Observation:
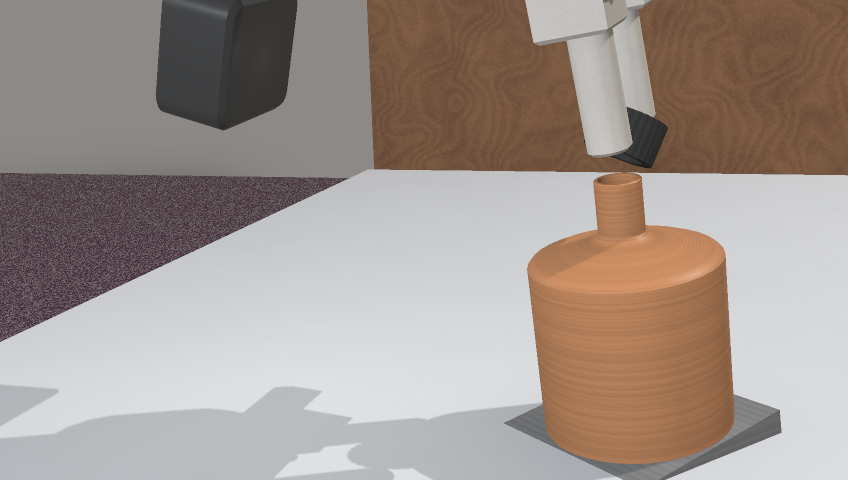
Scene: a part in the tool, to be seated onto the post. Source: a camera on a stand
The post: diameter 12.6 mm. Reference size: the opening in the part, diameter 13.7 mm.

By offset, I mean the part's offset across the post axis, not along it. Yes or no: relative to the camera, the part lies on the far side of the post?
Yes
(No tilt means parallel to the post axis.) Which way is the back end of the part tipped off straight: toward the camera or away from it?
The back end is tipped away from the camera.
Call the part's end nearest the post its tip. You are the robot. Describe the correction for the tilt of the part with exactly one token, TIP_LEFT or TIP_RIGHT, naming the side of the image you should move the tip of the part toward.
TIP_RIGHT
